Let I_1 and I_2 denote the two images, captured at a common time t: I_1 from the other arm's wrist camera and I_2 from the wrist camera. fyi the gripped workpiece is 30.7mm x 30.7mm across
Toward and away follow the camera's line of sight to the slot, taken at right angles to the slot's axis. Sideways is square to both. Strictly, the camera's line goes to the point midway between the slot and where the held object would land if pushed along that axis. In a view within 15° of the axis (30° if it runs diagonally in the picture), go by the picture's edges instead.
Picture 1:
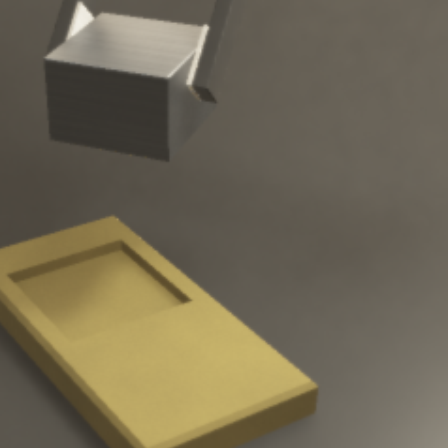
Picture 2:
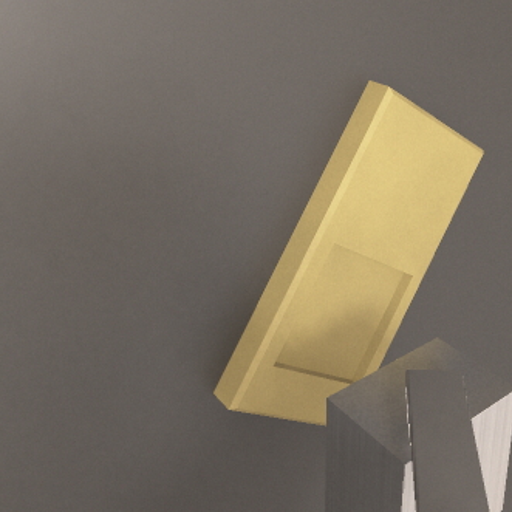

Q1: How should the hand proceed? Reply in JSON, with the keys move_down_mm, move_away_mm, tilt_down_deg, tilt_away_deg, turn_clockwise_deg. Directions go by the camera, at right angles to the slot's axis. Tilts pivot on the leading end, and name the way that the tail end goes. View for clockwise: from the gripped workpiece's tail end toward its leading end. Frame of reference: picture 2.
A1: {"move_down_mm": -14.5, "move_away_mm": 13.7, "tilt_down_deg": 1, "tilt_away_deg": -2, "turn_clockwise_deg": 34}
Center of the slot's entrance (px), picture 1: (97, 287)
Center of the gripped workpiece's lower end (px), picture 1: (134, 123)
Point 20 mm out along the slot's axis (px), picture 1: (97, 216)
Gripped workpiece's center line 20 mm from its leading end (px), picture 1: (132, 46)
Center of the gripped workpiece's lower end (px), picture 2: (381, 426)
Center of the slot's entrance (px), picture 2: (347, 318)
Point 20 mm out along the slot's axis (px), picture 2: (399, 356)
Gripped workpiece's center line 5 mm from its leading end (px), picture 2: (398, 440)
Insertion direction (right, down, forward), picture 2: [-0.59, -0.26, 0.76]
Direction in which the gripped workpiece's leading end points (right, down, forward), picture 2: [-0.62, -0.27, 0.74]
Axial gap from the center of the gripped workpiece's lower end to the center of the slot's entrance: 36 mm
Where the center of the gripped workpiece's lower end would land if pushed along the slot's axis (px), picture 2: (284, 343)
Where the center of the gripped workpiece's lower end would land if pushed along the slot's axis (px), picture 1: (133, 249)
